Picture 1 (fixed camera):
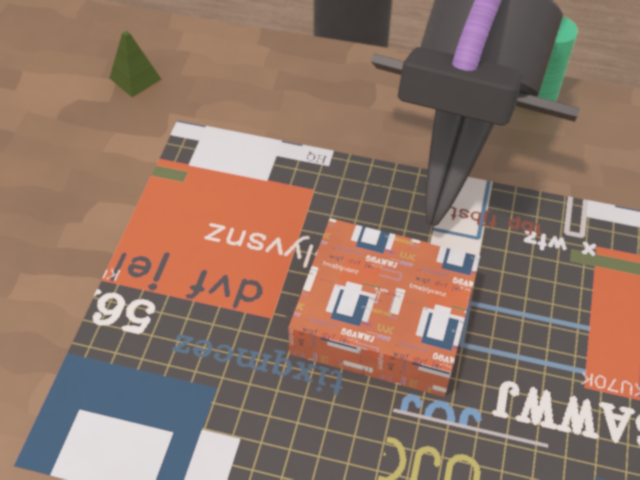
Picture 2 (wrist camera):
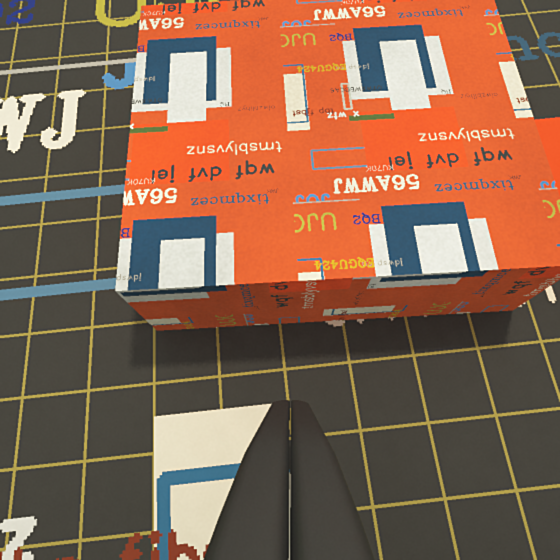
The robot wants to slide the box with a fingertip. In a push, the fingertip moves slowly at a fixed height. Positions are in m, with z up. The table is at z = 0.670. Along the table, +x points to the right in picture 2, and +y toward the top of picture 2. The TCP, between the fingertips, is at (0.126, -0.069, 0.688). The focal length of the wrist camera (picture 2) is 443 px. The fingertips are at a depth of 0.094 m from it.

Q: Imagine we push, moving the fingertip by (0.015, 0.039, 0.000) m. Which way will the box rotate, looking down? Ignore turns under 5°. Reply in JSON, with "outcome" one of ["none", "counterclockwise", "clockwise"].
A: {"outcome": "counterclockwise"}

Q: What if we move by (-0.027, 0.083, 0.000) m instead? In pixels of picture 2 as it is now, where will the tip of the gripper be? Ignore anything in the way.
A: (192, 104)

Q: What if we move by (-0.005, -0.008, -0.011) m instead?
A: (266, 452)

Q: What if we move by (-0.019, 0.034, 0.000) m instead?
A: (210, 264)
